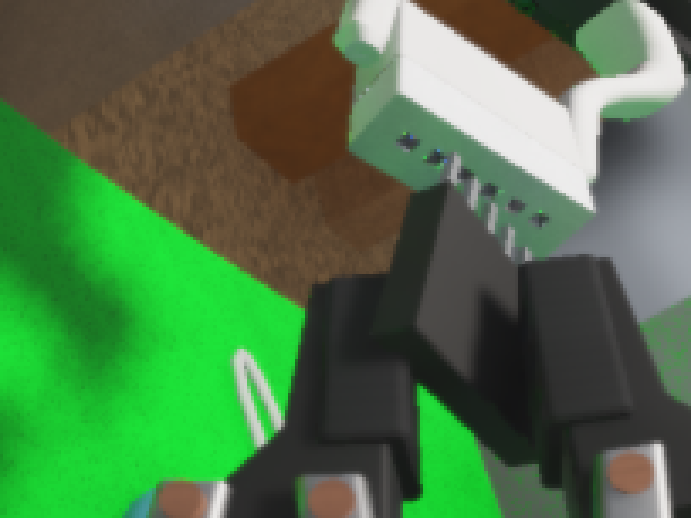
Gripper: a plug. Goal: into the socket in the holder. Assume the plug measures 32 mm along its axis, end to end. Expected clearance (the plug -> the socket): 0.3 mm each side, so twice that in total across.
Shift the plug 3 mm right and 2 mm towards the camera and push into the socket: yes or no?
No. That move goes the wrong way. Swing the plug's tail end 12 degrees right, pivoting on its leading end. Turn it 20 degrees counterclockwise, as seen from its tail end. Shift the plug 3 mm left and 2 mm towards the camera. Then push it straight in.
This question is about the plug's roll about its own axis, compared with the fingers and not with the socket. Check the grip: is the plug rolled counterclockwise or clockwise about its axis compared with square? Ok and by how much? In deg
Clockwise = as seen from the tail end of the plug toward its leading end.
28 degrees counterclockwise
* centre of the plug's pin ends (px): [499, 217]
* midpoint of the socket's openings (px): [476, 183]
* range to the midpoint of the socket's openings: 12.2 cm
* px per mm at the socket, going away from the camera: 5.1
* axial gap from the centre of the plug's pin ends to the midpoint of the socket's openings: 5 mm
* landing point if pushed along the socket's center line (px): [496, 194]
